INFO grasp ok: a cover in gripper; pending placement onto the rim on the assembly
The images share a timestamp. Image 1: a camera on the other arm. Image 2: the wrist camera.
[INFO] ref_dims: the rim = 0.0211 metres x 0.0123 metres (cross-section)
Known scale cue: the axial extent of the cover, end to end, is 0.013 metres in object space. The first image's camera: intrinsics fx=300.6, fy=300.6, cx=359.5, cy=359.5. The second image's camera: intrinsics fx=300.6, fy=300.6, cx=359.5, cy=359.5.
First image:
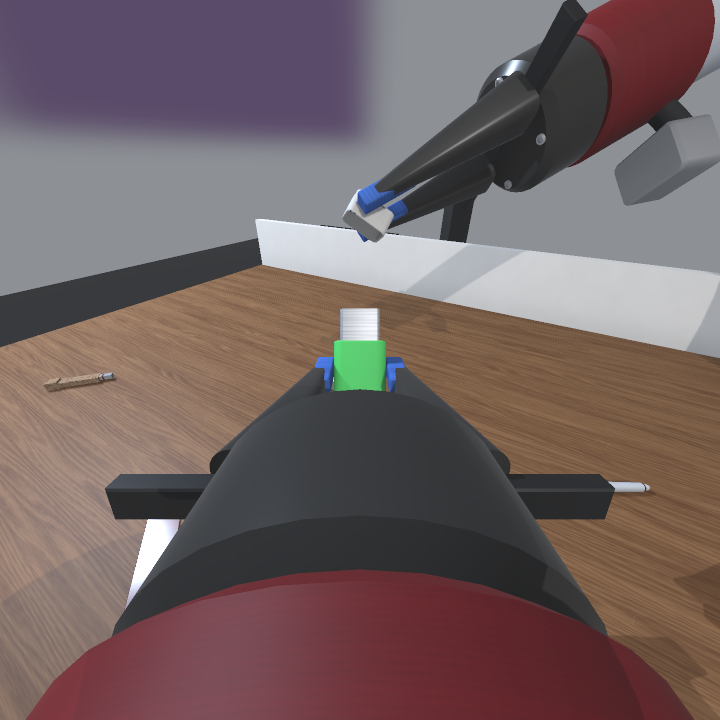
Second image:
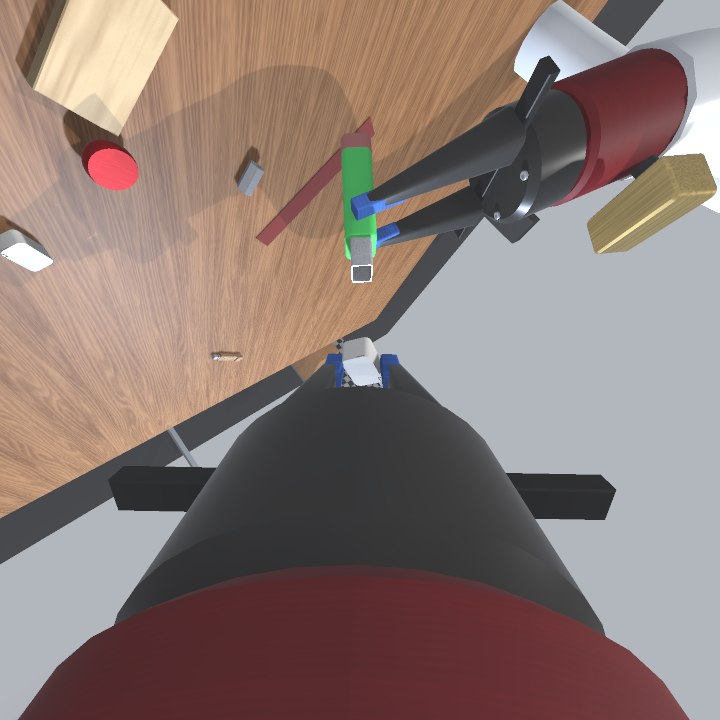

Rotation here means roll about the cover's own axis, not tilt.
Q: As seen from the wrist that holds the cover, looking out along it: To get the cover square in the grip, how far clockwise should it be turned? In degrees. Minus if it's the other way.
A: +21

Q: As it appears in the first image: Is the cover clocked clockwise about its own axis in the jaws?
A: yes

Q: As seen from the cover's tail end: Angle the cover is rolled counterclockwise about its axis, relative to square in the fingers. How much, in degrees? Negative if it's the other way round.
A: +21

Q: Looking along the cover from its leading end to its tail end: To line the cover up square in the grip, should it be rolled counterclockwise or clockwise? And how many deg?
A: counterclockwise, 21°
